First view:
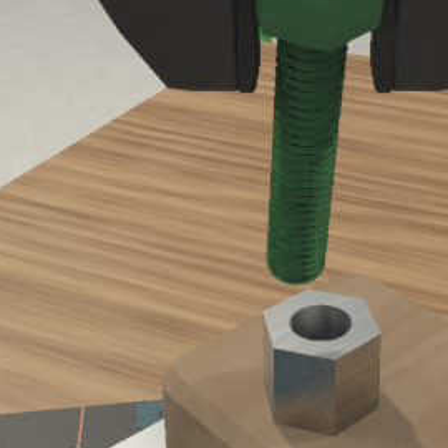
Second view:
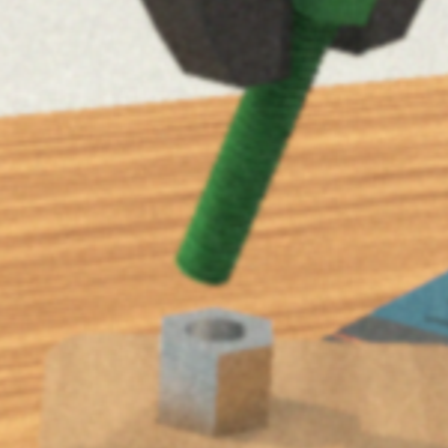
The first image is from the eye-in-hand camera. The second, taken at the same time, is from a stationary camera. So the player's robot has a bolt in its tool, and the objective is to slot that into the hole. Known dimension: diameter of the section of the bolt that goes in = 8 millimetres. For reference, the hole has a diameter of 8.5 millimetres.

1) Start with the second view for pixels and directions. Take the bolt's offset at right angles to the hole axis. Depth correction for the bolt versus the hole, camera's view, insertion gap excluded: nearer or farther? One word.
farther
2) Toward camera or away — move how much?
2.5 mm away from the camera.
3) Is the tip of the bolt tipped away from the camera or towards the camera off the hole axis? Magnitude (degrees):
away, 11 degrees
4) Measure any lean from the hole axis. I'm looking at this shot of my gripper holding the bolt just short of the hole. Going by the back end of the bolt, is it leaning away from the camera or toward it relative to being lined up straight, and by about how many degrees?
Toward the camera, 11°
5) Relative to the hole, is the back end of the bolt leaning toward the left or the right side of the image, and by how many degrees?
Toward the right side, 17 degrees
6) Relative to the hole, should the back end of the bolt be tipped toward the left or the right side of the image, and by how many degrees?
Toward the left side, 17 degrees
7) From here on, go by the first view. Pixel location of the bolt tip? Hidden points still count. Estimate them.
(295, 262)
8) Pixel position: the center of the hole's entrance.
(320, 322)
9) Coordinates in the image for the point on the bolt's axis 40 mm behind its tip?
(313, 22)
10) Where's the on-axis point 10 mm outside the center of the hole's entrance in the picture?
(320, 257)
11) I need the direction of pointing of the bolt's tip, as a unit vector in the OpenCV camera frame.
[-0.06, 0.79, 0.61]
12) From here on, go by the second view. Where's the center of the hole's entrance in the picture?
(216, 330)
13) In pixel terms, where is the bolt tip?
(202, 269)
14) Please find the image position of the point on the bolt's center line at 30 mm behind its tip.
(283, 75)
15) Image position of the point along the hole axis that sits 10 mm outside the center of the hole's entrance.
(220, 257)
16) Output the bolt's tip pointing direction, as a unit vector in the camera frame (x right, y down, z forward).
[-0.35, 0.76, 0.55]
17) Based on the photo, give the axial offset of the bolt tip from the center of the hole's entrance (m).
0.0092 m
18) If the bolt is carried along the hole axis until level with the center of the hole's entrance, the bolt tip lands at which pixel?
(199, 336)
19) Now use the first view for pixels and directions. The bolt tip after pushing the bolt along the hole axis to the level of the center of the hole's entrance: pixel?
(295, 322)
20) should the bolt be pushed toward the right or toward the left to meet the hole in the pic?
toward the right
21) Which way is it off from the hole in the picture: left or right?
Left
